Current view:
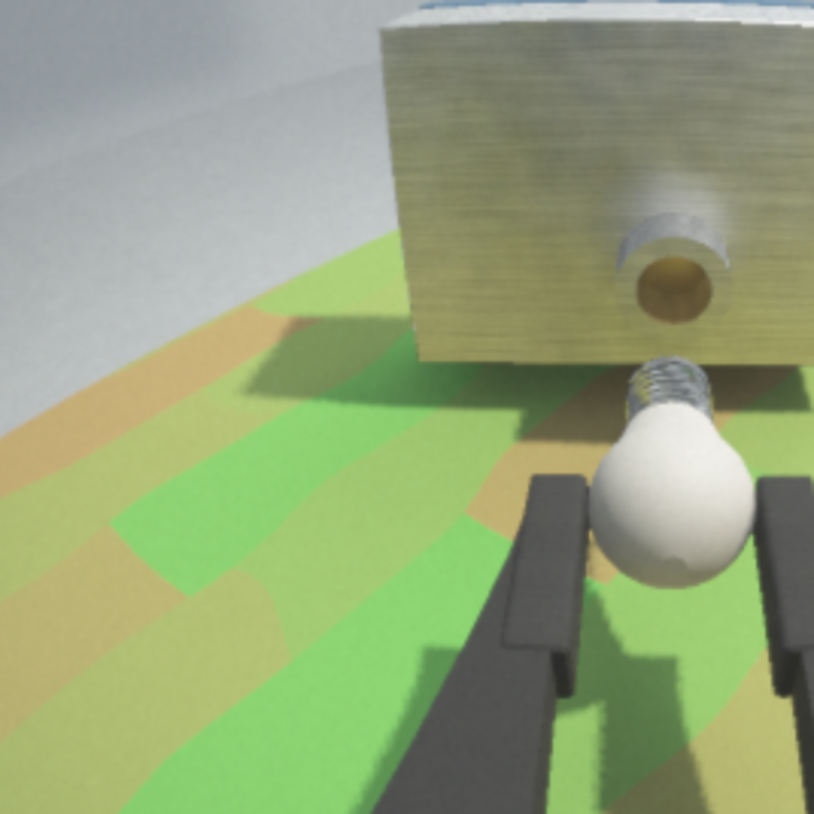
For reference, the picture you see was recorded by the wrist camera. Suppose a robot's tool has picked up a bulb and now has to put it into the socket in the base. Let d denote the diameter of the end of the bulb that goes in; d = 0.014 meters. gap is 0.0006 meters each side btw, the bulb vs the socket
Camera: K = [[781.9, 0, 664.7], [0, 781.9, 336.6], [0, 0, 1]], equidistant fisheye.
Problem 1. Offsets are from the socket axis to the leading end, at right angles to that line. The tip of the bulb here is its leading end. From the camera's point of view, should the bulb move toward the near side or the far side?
Toward the near side.
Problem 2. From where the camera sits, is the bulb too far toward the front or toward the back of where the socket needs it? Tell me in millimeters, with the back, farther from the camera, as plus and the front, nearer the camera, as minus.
+3.1 mm
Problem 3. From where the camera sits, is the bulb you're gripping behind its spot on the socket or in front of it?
Behind
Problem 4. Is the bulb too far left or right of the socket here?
left
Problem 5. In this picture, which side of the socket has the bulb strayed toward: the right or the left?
It has strayed toward the left.
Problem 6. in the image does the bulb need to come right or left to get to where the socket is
right
